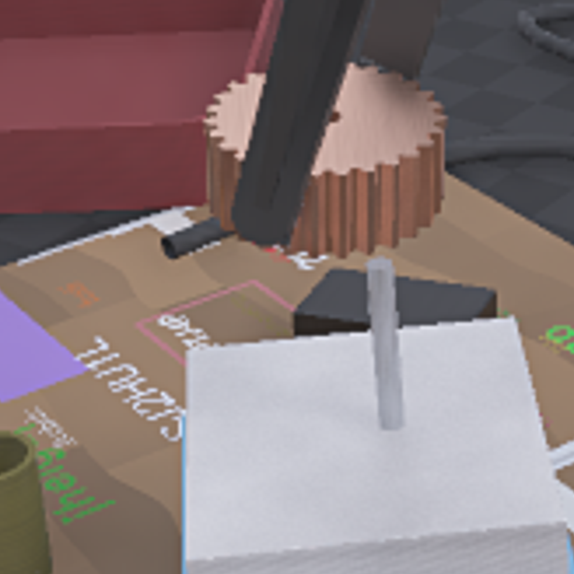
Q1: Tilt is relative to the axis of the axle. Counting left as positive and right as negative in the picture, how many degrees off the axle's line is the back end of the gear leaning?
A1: -4°

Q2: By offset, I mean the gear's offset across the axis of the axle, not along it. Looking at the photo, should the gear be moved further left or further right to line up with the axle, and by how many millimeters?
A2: Further right, 9.3 mm

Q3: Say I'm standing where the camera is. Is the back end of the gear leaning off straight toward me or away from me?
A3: Toward

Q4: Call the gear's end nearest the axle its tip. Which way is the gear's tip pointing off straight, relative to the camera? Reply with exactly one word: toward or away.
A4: away

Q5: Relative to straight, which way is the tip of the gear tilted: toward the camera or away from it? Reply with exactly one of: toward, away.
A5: away
